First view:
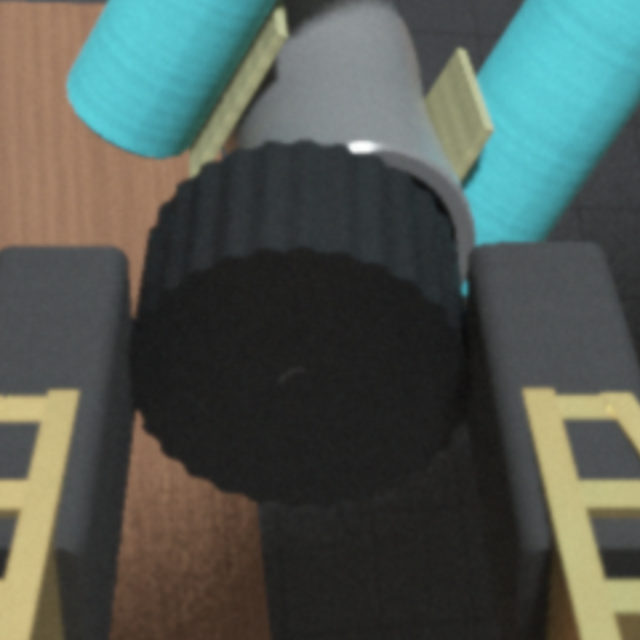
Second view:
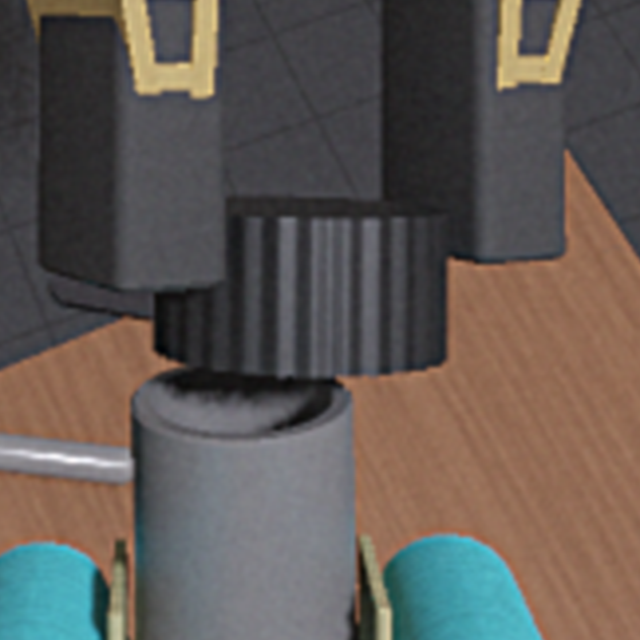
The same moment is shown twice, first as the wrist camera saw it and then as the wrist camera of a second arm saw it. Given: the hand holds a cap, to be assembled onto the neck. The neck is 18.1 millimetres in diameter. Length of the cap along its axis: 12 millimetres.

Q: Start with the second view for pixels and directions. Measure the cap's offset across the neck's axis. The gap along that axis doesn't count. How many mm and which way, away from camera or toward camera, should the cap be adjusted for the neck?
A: 2 mm toward the camera.

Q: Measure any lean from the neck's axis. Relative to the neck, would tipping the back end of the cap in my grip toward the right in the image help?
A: No

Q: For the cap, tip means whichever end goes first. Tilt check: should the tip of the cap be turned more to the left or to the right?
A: right

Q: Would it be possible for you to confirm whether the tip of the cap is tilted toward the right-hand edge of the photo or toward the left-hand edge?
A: It is tilted toward the left-hand edge.

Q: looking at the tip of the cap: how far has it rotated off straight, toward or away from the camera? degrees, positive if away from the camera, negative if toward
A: -12°

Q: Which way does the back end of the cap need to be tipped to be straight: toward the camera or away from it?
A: The back end needs to be tipped toward the camera.

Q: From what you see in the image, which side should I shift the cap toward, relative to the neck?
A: The left
